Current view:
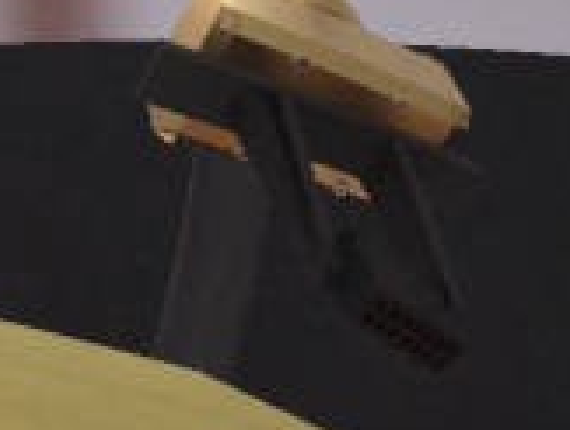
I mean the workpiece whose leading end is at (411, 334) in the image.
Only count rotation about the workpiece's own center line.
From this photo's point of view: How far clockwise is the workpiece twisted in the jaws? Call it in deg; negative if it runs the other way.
13
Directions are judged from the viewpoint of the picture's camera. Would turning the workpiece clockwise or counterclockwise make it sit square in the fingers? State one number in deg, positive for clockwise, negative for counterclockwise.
-13
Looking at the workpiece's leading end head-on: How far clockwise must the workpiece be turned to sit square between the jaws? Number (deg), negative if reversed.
-13
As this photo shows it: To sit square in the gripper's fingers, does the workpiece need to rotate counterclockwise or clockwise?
Counterclockwise
